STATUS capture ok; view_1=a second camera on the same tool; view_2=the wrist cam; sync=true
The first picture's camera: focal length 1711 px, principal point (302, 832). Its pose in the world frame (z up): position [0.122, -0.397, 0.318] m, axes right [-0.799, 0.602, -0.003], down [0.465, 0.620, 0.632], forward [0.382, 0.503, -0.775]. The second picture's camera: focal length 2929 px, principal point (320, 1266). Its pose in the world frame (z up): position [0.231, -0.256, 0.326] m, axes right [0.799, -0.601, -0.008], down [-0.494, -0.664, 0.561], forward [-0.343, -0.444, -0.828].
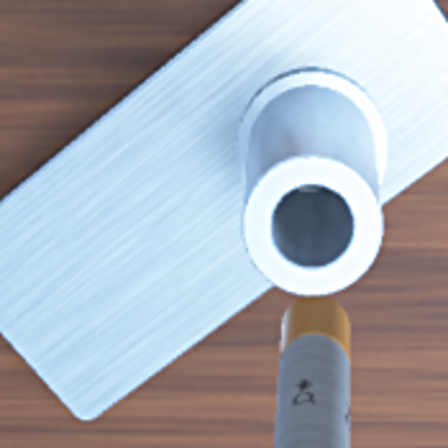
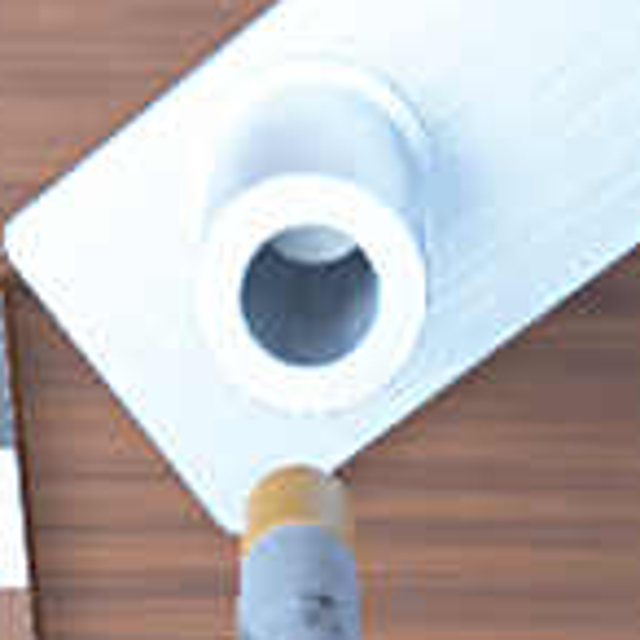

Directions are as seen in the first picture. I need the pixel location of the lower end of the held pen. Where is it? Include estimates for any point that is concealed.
(315, 324)
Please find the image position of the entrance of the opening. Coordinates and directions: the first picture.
(312, 227)
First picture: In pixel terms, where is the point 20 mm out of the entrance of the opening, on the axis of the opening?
(312, 275)
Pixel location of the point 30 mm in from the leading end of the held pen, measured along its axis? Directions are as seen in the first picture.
(312, 421)
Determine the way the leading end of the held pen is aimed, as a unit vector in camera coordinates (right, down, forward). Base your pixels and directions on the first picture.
[0.02, -0.63, 0.78]
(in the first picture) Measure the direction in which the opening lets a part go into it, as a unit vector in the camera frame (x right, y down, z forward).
[0.00, -0.63, 0.78]
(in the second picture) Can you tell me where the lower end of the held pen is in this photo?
(298, 514)
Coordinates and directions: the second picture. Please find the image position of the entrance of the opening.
(309, 298)
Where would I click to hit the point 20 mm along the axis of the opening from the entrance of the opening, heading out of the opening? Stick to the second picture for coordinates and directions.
(307, 364)
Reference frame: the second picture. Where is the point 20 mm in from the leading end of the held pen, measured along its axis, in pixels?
(299, 608)
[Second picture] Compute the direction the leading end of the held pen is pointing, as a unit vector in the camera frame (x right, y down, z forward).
[-0.01, -0.56, 0.83]
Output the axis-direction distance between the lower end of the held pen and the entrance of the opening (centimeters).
4.73 cm
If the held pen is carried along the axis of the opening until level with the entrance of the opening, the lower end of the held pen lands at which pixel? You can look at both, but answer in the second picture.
(305, 338)
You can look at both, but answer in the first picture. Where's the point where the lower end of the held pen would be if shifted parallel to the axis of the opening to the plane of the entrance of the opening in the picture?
(314, 203)
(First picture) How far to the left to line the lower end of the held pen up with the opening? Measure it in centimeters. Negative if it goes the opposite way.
+0.04
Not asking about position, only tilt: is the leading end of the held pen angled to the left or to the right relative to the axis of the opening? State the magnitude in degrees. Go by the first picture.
right, 1°
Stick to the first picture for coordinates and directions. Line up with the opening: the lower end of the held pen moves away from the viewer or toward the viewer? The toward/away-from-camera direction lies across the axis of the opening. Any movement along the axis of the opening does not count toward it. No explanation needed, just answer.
away
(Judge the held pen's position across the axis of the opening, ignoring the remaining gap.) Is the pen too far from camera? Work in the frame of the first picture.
No
